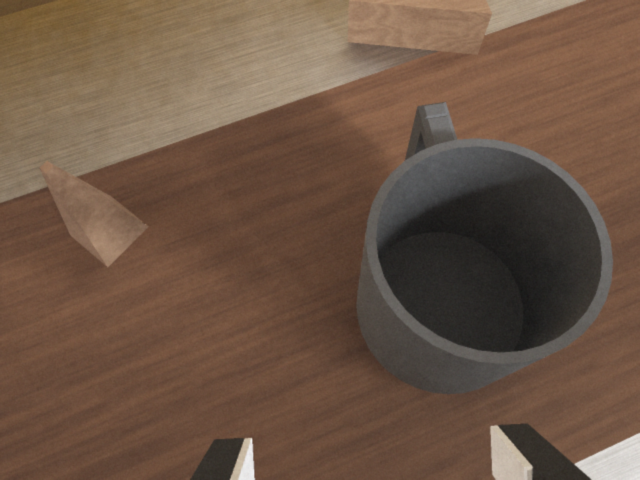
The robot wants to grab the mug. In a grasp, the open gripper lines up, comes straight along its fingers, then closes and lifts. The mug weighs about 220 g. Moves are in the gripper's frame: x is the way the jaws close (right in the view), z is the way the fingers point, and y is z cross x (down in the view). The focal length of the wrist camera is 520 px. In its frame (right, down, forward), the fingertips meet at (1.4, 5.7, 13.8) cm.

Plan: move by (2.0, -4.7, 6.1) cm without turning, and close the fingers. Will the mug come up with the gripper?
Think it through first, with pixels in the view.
Open fingertips: (321, 262) and (487, 253)
Their height above the table: 6.3 cm
Way in: clear.
The fingers overlap it by 2.4 cm from their tips.
Width at the pads: 0.5 cm
Once gripped, the pads press on it about 10° from head-on.
Weight: about 220 g
Center of mass: (453, 271)
The pads can hold that.
Answer: Yes

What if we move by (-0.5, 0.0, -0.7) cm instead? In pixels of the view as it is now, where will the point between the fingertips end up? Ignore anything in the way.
(355, 468)

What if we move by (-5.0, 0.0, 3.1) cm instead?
(208, 420)

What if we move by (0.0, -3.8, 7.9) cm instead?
(349, 278)

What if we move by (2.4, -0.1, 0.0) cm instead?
(460, 446)
